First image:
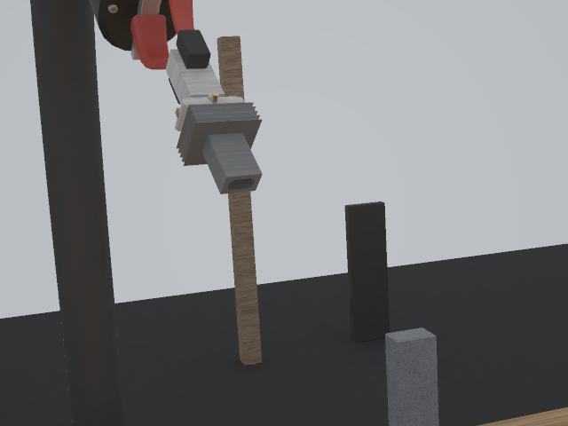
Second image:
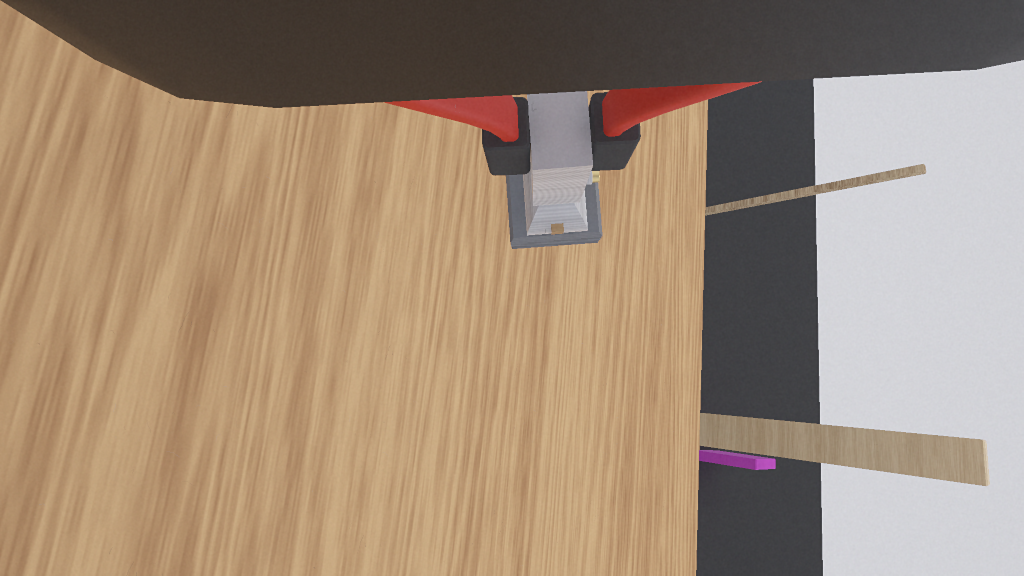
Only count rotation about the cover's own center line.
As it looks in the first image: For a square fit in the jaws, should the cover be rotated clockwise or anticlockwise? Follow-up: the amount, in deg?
Anticlockwise, 2°
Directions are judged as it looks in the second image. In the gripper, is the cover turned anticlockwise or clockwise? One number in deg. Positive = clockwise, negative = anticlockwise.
-2
